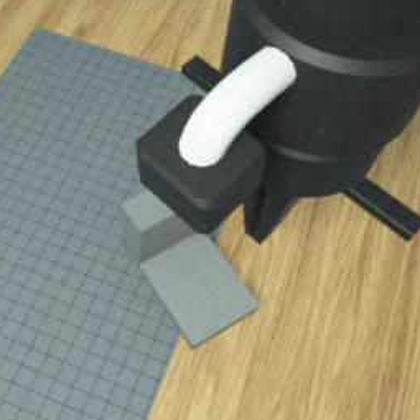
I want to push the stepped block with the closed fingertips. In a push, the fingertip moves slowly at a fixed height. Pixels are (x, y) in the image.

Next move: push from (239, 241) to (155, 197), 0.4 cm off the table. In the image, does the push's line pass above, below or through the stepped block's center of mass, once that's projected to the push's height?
Above it

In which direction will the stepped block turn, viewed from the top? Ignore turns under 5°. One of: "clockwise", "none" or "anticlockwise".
anticlockwise
